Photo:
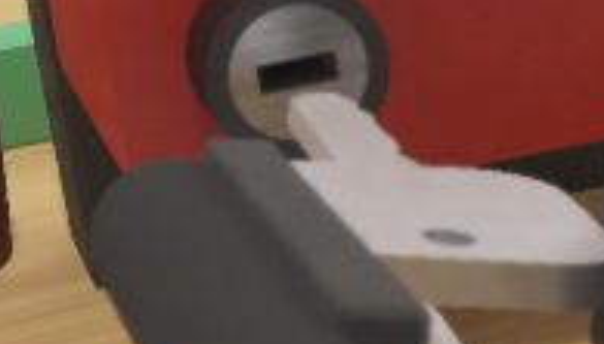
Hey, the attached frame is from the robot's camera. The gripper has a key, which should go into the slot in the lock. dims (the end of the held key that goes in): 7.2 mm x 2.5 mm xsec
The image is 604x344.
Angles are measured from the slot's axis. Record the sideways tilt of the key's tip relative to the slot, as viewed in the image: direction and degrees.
Right, 3°

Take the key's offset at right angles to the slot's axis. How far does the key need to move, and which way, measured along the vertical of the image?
1.1 mm toward the top

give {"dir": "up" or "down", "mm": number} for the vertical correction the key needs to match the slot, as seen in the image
{"dir": "up", "mm": 1.1}

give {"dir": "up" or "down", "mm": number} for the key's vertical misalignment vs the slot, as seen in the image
{"dir": "down", "mm": 1.1}

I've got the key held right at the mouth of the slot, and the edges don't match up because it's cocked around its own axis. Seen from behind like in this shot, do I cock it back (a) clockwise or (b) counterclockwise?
b
